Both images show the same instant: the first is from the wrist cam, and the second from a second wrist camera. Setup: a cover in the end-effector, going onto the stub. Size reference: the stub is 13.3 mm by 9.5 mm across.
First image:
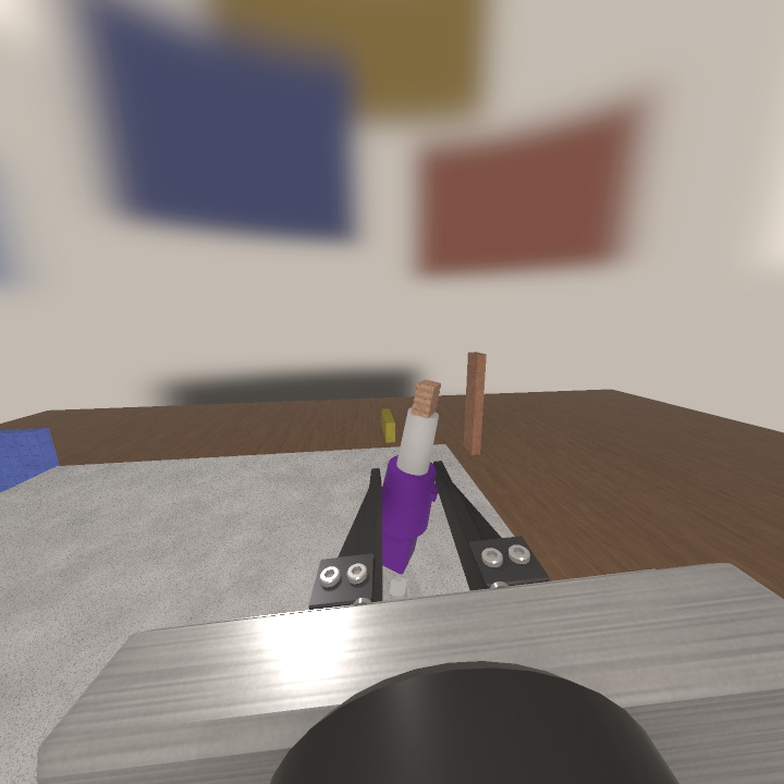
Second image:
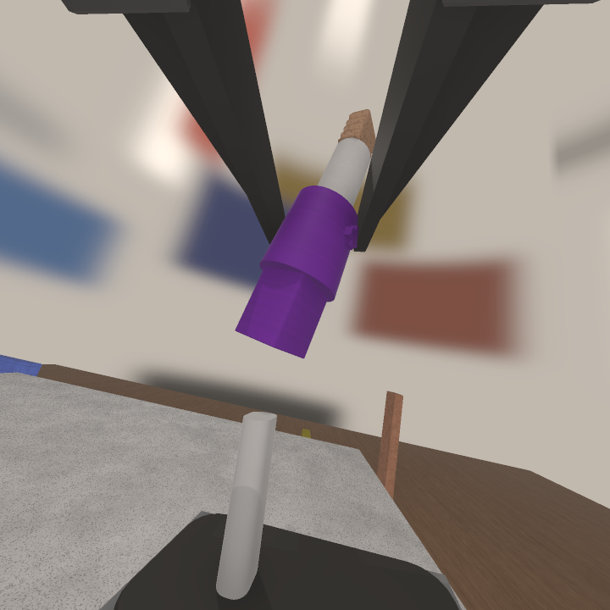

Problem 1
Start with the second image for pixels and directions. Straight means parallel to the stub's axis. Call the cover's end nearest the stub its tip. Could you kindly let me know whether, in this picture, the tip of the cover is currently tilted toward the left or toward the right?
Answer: The tip is tilted toward the left.
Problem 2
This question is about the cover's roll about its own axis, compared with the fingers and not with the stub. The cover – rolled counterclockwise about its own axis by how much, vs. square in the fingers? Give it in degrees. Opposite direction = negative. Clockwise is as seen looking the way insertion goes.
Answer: -24.8
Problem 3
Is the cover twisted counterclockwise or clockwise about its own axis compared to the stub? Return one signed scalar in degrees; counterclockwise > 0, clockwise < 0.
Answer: -17.8
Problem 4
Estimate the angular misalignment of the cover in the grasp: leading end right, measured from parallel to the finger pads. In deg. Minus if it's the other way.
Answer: -16.0
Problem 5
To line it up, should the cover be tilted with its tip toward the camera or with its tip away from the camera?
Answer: Tilt it 5.0° with its tip toward the camera.
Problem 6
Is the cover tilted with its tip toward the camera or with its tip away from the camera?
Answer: It's tilted 5.0° with its tip away from the camera.
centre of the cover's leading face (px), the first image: (394, 554)
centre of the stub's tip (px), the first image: (398, 586)
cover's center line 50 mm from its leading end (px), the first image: (410, 478)
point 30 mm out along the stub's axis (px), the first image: (392, 543)
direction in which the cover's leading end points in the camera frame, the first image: [-0.17, 0.96, 0.23]
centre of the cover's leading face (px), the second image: (271, 345)
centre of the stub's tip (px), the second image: (260, 415)
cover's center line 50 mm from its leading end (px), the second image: (321, 228)
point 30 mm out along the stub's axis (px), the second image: (273, 328)
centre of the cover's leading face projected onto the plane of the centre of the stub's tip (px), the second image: (260, 417)
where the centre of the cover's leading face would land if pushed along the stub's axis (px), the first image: (398, 588)
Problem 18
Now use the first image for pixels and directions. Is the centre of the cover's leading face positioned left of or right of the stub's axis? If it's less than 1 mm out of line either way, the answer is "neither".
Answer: neither
